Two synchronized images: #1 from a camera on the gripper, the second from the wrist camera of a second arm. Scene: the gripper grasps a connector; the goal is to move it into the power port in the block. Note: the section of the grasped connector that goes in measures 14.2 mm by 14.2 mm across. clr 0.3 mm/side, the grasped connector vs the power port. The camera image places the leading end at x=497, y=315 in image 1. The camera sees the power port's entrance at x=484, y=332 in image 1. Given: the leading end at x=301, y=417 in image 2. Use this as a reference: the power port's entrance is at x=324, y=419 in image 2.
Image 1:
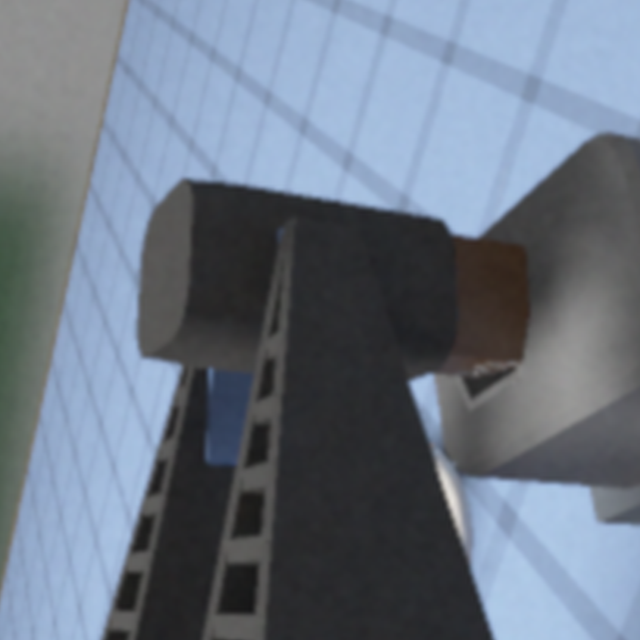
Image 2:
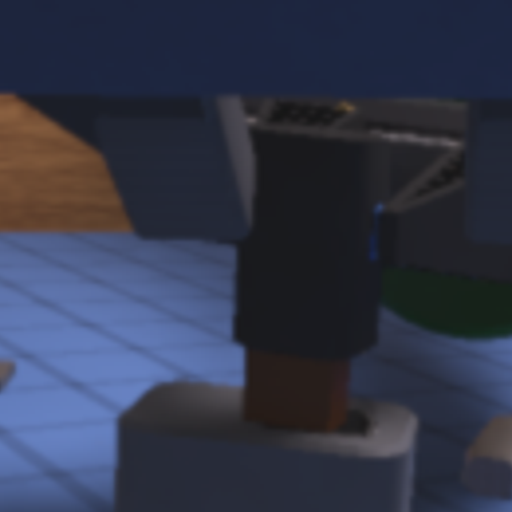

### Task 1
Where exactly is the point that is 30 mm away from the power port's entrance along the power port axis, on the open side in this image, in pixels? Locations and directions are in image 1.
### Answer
x=265, y=304
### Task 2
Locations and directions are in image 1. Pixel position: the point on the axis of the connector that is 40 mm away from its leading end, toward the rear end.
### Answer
x=193, y=274
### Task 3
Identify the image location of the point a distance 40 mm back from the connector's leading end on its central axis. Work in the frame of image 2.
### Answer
x=317, y=156
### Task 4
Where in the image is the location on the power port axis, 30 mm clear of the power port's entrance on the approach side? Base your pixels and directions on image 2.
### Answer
x=337, y=227
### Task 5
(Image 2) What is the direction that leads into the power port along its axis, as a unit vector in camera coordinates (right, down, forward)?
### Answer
[-0.10, 0.94, 0.32]
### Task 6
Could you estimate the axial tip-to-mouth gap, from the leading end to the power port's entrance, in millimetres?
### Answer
0.1 mm
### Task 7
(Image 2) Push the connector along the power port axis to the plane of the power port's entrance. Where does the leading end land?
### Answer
x=301, y=418
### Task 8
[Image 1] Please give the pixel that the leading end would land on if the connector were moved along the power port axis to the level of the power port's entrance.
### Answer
x=498, y=315
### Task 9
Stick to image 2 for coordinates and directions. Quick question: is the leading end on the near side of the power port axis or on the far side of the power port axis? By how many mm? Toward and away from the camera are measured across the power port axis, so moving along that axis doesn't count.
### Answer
Near side, 0.2 mm
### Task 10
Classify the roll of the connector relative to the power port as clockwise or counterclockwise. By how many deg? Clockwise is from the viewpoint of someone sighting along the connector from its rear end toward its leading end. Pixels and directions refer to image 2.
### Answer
Clockwise, 11 deg
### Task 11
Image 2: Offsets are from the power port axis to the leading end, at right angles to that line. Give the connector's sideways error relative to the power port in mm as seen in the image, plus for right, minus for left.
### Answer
-3.6 mm
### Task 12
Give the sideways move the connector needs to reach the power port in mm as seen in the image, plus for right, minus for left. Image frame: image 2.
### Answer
+3.6 mm
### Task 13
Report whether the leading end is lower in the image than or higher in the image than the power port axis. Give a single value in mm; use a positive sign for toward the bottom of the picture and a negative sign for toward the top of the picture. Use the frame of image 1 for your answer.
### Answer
-2.3
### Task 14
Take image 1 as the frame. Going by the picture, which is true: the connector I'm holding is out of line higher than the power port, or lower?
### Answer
higher
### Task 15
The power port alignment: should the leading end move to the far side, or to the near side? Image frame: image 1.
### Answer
Far side
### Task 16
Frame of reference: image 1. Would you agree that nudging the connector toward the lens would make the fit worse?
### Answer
Yes
